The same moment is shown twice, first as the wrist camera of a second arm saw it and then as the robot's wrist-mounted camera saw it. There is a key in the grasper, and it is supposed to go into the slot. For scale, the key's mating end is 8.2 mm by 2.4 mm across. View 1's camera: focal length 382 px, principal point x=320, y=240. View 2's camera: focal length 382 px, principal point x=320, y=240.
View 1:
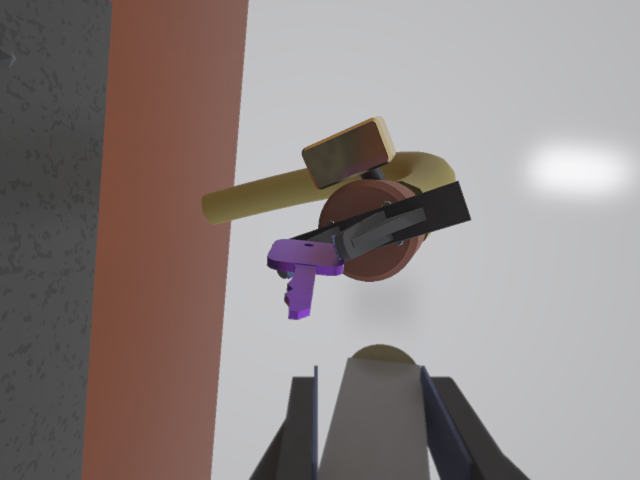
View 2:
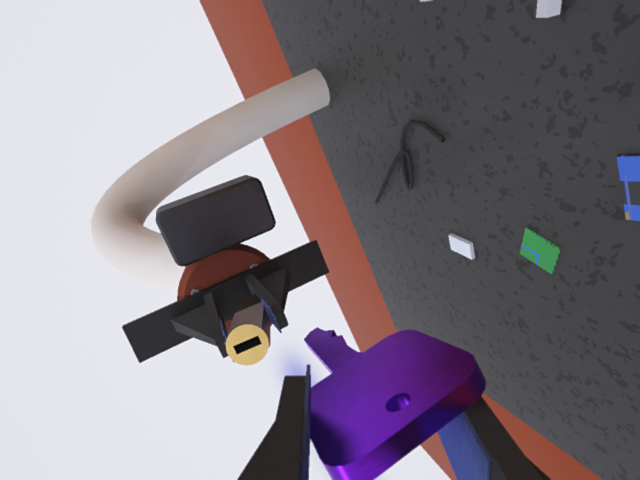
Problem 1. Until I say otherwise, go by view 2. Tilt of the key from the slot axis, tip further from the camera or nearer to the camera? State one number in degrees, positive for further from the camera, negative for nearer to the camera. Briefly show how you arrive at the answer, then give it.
Tip at x=315, y=332
50 mm back along its center line: x=389, y=399
If it were straight, that would be at x=350, y=441
The difference has a component of 35.5 px nearer to the camera
At about 6.03 px/mm, that's 35.5 / 6.03 = 5.9 mm
Its back end leans asin(5.9 / 50) = 7° that way, so its tip points further from the camera
Final answer: +7
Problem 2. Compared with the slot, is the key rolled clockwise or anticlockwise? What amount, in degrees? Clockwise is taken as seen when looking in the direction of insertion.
6 degrees anticlockwise
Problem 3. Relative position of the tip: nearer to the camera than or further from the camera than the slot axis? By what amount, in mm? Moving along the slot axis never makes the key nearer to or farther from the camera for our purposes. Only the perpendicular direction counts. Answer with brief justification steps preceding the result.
View 2: tip at x=315, y=332, slot at x=247, y=344
View 1: tip at x=293, y=315, slot at x=382, y=379
Let g be the gap along the axis, d the offset away from view 2's camera, and s the offset to the right in view 2
s ≈ 21.0 mm
In view 2 it looks -5.9 mm out along the axis: 0.36 g + 0.91 d - 0.2 s = -5.9
In view 1 it looks 11.8 mm out along the axis: 0.53 g - 0.78 d - 0.33 s = 11.8
Solving: g = 20.6 mm, d = -10.0 mm
Final answer: 10.0 mm nearer
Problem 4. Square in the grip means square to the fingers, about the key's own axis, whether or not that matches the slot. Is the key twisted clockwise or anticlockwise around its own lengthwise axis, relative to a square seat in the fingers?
Anticlockwise
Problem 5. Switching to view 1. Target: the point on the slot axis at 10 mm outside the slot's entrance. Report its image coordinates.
x=384, y=352
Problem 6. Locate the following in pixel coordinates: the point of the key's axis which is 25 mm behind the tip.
x=301, y=278
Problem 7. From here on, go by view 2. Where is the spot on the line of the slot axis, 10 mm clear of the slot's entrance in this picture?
x=245, y=356
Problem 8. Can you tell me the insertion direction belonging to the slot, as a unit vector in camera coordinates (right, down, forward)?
[-0.12, -0.10, 0.99]
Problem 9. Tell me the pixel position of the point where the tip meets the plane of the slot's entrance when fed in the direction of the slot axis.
x=309, y=312
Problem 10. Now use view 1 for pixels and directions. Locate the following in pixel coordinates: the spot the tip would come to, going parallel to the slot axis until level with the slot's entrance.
x=265, y=356
